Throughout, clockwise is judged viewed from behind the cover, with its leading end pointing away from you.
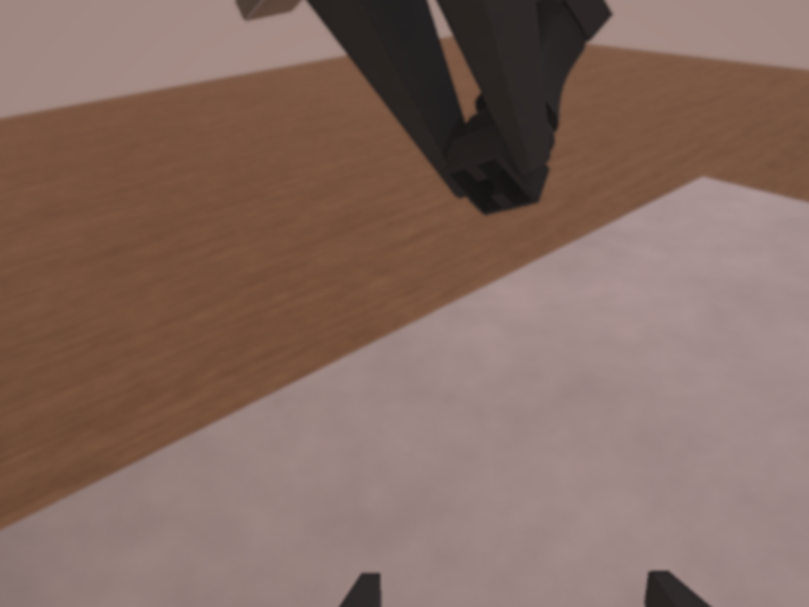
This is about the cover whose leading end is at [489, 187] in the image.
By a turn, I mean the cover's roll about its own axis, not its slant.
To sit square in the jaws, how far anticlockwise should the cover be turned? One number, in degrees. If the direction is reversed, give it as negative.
-5.4
